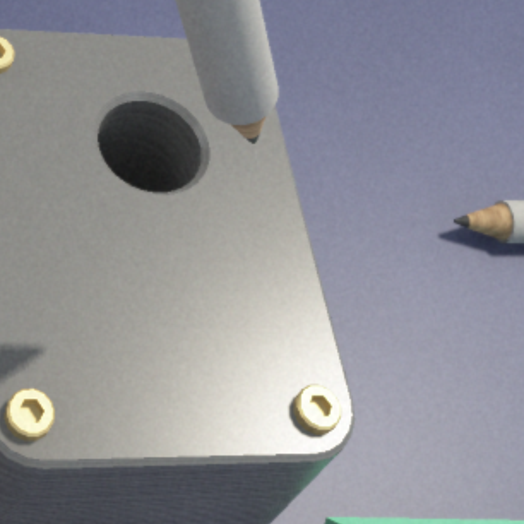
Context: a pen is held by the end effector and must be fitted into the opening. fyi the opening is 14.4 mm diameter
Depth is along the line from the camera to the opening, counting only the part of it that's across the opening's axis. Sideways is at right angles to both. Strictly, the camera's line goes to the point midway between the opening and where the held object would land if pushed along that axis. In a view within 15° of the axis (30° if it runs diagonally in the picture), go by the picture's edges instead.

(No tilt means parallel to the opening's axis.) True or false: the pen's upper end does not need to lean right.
false
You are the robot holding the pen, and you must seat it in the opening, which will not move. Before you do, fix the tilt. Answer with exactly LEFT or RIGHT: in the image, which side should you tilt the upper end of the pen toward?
RIGHT
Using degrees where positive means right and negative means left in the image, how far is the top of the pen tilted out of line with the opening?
-22°
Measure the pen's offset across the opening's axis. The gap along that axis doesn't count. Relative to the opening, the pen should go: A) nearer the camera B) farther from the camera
B
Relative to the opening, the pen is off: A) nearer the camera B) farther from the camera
A
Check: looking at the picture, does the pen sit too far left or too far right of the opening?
Too far right
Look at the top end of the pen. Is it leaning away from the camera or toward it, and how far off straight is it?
Toward the camera, 15 degrees
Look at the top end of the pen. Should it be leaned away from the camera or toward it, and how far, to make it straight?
Away from the camera, 15 degrees
